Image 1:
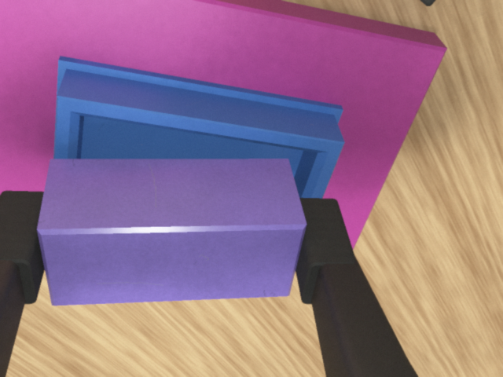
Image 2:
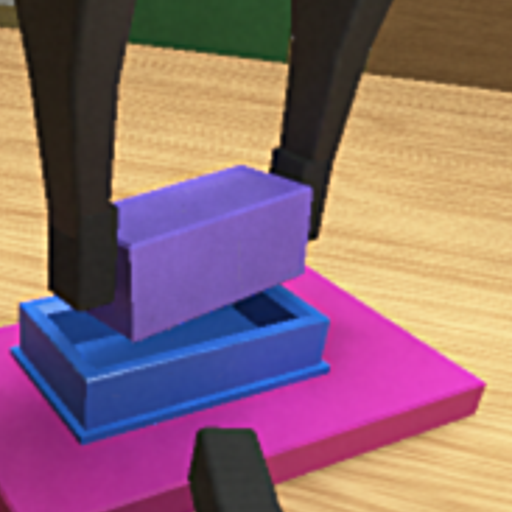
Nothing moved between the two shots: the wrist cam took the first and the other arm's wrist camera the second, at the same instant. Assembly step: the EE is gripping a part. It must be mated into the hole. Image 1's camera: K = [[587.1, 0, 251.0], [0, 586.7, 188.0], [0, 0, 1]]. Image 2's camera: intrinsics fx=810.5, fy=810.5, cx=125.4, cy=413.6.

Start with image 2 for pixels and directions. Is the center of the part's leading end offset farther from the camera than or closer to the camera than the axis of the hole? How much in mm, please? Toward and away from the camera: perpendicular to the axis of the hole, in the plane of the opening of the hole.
4.3 mm farther
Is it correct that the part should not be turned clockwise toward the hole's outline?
No
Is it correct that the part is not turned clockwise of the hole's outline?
Yes
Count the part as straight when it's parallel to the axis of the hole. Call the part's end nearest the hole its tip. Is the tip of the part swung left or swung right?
It's swung right.
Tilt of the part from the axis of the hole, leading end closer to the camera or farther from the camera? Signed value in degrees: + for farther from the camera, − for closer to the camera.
-1
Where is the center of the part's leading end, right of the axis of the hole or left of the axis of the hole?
Right
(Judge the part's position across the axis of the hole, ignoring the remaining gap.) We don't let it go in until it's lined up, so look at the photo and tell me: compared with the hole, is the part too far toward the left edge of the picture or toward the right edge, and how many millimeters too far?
Toward the right edge, 3.6 mm
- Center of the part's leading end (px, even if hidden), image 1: x=172, y=195
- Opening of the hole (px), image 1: x=193, y=184
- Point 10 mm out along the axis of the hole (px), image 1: x=194, y=209
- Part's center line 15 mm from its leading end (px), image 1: x=174, y=237
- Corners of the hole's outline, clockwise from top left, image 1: x=78, y=119, x=319, y=157, x=288, y=238, x=71, y=212
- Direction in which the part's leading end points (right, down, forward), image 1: [-0.13, -0.67, 0.73]
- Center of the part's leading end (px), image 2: x=191, y=291
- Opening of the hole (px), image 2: x=175, y=310
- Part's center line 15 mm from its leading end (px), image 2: x=191, y=237
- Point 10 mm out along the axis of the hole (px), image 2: x=179, y=275
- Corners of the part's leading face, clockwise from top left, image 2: x=77, y=307, x=237, y=249, x=299, y=276, x=134, y=342
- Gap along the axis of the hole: 3.7 mm
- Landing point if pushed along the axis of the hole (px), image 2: x=189, y=303
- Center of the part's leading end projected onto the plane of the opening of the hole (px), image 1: x=172, y=186
